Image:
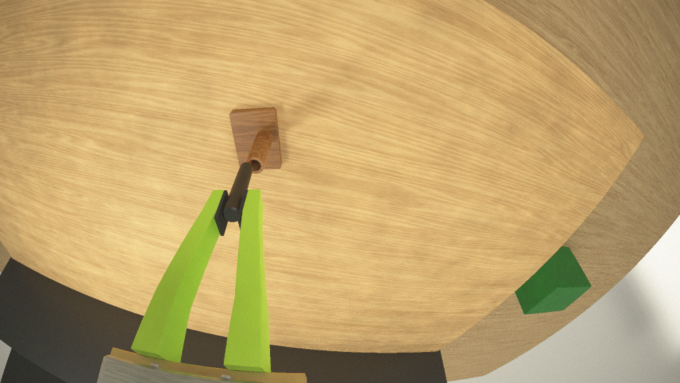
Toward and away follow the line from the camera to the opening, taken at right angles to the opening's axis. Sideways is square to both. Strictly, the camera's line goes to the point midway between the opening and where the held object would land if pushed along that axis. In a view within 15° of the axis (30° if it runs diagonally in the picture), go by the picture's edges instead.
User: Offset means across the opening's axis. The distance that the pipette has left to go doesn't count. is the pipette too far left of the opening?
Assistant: yes

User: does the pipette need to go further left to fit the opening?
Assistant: no

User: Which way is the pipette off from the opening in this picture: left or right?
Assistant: left

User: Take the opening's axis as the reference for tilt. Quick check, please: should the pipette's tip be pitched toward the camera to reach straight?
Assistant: Yes

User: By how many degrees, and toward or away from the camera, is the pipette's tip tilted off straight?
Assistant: 12 degrees, away from the camera.

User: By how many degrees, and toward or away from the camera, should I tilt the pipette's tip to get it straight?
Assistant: 12 degrees, toward the camera.

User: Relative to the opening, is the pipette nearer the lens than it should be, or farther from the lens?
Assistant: Nearer

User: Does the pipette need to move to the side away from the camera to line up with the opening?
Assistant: Yes
